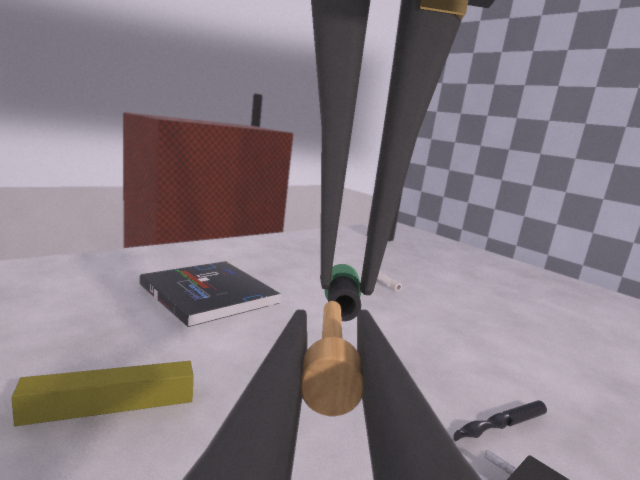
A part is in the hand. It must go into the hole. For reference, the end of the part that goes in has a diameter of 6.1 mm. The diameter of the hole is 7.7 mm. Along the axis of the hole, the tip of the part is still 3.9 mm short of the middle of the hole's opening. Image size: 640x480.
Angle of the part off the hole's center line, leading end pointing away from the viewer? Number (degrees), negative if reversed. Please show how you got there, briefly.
If it were straight, the part would be seen about 19° from end-on
It's seen about 19° from end-on
Its back end leans 19 - 19 = 0°
Answer: 0
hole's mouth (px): (344, 305)
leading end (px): (332, 309)
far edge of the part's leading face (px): (332, 317)
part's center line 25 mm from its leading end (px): (332, 336)
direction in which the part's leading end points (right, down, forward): [0.03, -0.16, 0.99]
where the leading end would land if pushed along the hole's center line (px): (332, 305)
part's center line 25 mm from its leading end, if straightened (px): (332, 336)
